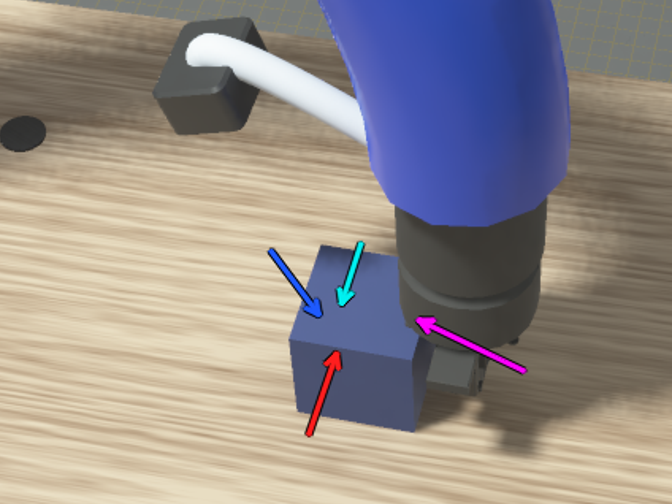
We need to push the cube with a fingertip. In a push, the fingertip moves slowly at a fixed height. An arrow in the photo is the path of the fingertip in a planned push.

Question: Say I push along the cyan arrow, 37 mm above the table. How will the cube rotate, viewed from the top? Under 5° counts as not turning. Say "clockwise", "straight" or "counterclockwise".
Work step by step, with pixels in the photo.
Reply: The push goes from [360, 243] to [341, 303].
In the photo, it goes mostly down.
The center of mass is at [367, 338]. Projected to the push's height, it's at [366, 323].
The push's line passes left of the center of mass.
Pushing down, left of the center of mass, turns it counterclockwise.
Answer: counterclockwise
